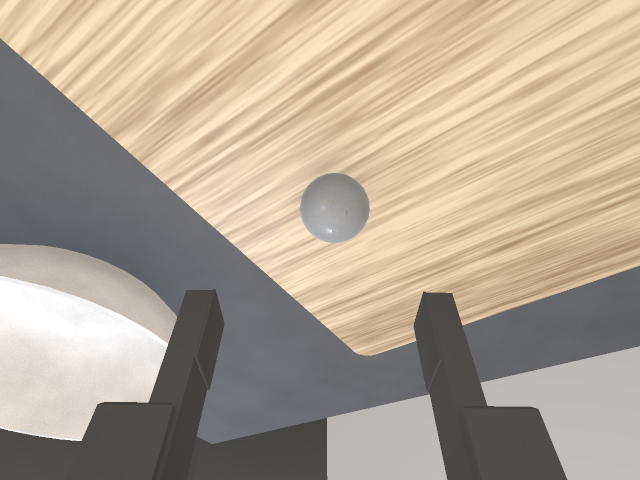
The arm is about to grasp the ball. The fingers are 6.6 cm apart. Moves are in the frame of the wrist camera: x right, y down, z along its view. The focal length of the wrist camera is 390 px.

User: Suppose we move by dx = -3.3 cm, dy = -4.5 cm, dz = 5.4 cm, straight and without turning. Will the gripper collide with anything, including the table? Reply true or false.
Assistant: true
